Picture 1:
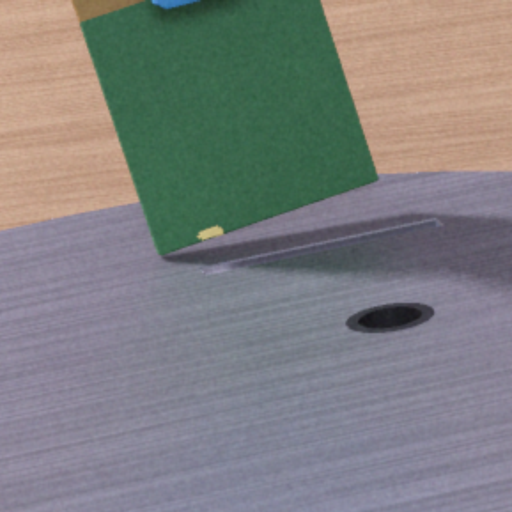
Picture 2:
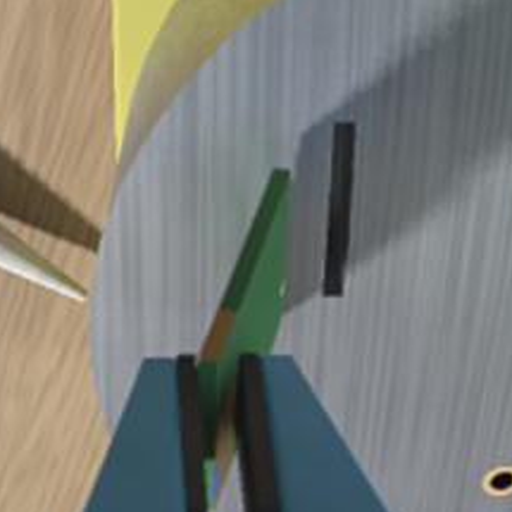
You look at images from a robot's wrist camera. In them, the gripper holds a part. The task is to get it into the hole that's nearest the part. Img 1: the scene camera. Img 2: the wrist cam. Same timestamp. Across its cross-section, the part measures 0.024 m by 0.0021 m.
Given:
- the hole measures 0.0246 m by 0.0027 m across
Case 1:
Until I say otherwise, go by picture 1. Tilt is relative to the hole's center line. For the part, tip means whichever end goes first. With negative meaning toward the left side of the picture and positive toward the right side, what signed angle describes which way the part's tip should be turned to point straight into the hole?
-10°

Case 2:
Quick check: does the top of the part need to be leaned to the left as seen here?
No.

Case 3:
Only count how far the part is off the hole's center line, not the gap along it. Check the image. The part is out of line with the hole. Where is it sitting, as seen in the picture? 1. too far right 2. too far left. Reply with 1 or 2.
2

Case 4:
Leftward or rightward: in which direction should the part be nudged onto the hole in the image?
Rightward

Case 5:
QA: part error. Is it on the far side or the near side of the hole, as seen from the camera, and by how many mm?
Far side, 7 mm

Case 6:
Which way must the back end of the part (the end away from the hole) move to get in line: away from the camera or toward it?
Toward it
